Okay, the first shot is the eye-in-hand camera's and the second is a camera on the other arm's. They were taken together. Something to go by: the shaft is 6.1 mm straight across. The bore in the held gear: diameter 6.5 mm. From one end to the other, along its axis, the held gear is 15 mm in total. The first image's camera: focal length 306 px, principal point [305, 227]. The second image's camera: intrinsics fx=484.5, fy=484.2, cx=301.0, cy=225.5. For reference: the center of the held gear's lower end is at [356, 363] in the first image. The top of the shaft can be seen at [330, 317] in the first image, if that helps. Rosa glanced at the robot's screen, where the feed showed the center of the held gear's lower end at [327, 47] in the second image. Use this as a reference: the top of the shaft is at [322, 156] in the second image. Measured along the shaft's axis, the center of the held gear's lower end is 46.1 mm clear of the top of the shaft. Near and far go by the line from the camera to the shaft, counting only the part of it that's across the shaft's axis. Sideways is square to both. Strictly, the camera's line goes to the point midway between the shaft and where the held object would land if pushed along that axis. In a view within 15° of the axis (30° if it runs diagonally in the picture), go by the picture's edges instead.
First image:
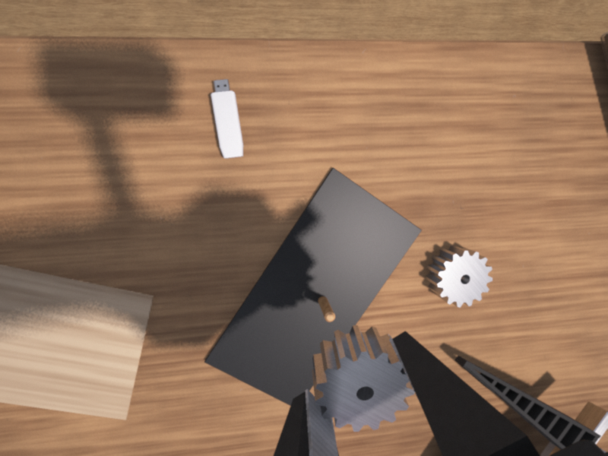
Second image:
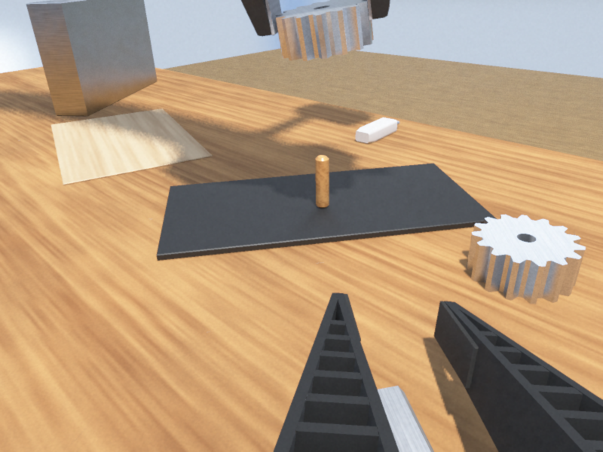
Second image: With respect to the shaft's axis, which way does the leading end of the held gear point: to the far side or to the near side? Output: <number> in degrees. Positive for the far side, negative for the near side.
3

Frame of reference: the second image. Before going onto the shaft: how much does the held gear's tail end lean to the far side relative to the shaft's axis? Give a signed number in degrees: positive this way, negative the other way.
-3

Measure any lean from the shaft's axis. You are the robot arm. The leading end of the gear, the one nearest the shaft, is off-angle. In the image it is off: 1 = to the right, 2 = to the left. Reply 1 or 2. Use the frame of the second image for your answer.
1

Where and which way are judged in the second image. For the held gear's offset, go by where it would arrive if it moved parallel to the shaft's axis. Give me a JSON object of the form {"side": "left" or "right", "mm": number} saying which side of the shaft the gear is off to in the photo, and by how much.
{"side": "right", "mm": 2.6}

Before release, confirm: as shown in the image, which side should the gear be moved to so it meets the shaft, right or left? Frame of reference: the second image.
Left

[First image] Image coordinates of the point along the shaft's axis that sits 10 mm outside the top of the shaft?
[334, 326]

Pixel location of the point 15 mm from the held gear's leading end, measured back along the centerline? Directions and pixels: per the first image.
[365, 392]

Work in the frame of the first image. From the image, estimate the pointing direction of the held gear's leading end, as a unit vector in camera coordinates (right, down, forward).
[-0.05, -0.30, 0.95]

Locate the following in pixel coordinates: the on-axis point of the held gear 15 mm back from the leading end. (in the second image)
[321, 8]

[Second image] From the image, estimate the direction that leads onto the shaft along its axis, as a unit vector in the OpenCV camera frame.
[0.03, 0.88, 0.47]

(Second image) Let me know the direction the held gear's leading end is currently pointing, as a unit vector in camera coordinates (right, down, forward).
[0.17, 0.84, 0.51]

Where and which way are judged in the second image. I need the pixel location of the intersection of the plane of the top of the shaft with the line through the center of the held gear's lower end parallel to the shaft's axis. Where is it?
[327, 156]

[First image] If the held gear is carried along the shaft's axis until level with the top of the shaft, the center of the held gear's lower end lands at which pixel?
[333, 314]
